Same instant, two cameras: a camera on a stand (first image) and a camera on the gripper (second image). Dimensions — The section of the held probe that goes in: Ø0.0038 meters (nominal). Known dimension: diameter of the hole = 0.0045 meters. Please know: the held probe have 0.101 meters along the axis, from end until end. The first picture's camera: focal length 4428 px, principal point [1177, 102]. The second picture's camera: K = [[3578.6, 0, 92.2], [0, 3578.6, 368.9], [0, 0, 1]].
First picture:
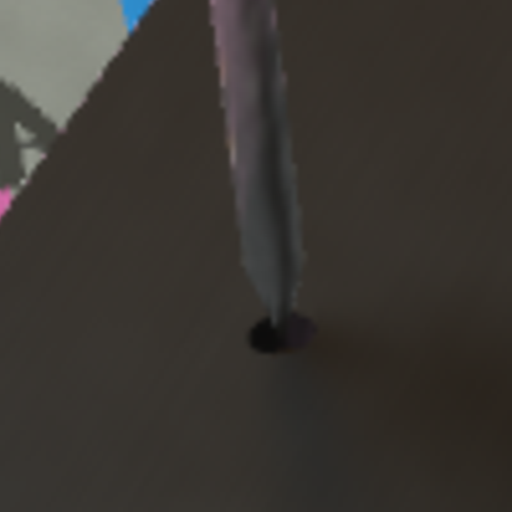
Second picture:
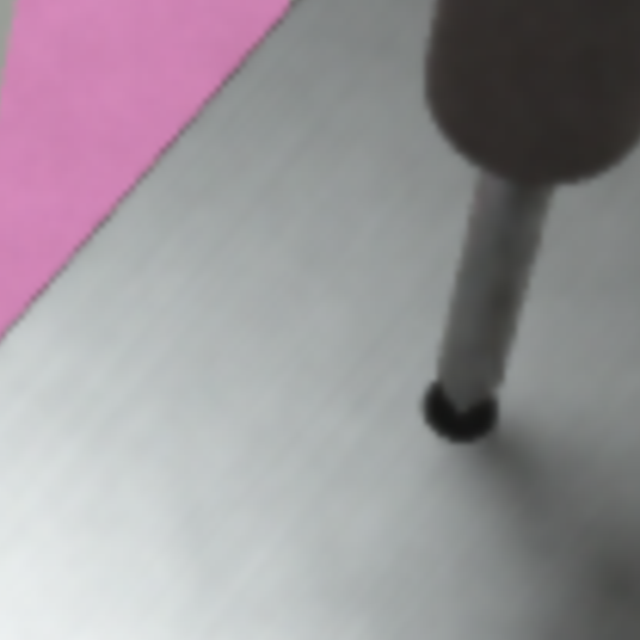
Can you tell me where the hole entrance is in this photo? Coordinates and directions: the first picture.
[282, 333]
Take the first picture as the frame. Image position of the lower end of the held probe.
[282, 333]
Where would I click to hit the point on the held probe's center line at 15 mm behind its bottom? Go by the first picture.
[259, 142]
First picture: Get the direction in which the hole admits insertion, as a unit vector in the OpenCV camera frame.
[0.02, 0.82, 0.57]
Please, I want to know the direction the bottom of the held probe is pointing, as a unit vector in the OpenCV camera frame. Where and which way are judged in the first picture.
[-0.02, 0.83, 0.55]
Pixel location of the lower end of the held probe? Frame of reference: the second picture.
[460, 409]
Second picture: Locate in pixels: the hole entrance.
[460, 407]
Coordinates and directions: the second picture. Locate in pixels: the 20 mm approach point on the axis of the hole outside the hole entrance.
[480, 259]
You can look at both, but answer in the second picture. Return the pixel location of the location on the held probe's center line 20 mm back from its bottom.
[496, 260]
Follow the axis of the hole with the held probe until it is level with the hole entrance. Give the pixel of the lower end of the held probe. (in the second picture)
[460, 410]
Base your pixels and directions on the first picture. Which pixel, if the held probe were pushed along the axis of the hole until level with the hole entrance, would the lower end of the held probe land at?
[283, 335]
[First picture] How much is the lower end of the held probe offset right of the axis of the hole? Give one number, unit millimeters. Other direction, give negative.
0
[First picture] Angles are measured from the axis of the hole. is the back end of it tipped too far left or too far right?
right
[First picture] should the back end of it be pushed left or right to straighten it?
left
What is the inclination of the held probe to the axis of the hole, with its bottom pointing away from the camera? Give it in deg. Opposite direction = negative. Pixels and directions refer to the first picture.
0
